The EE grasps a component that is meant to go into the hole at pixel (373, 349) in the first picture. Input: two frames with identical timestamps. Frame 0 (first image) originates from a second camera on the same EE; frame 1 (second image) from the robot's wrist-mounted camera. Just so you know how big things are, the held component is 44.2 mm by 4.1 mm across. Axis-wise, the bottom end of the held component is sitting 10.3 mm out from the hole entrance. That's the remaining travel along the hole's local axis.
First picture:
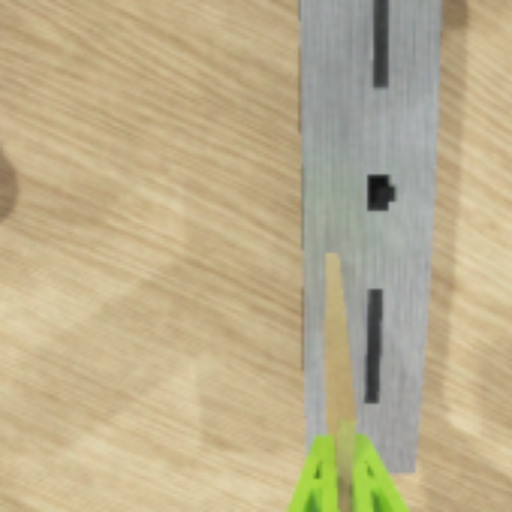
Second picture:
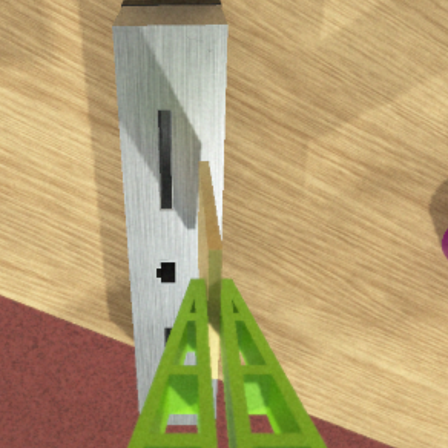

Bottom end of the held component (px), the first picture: [330, 314]
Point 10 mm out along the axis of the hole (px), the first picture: [376, 362]
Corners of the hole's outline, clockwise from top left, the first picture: [368, 290], [383, 290], [378, 403], [365, 404]
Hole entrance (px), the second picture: [165, 162]
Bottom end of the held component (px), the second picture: [203, 211]
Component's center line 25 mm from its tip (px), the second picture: [205, 235]
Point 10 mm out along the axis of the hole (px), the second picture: [164, 172]
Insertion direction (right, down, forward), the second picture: [0.00, -0.52, 0.85]
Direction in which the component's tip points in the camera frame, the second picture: [0.00, -0.42, 0.91]
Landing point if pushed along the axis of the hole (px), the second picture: [202, 200]
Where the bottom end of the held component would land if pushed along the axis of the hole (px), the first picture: [329, 302]

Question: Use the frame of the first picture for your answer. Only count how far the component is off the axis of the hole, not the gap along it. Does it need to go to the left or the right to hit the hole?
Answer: right

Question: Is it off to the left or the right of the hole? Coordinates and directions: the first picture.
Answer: left

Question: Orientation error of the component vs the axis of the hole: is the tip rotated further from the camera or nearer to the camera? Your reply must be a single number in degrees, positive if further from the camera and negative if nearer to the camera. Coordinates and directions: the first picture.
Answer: -7

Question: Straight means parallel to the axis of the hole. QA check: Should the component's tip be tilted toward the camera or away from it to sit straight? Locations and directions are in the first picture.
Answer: The tip should be tilted 7° away from the camera.

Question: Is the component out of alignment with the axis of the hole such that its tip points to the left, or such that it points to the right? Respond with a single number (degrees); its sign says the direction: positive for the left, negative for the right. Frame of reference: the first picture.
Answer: -1

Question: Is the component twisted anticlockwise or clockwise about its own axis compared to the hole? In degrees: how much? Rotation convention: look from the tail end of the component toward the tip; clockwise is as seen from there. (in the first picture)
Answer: 1 degree clockwise

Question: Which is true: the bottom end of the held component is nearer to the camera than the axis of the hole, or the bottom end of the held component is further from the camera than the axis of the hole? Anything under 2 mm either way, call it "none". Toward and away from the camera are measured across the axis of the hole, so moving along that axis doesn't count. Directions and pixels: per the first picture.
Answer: Nearer

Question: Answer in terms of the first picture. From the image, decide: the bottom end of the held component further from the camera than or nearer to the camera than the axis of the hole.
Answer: Nearer

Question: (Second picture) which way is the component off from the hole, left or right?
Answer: right
